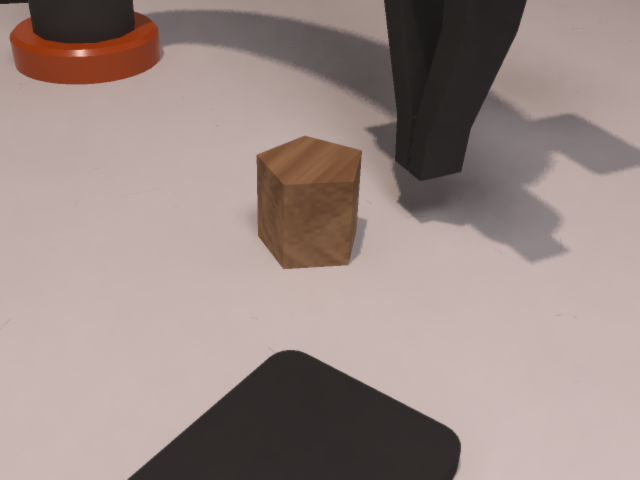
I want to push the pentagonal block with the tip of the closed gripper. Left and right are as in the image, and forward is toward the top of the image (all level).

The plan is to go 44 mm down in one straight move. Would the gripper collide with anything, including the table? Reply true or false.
true
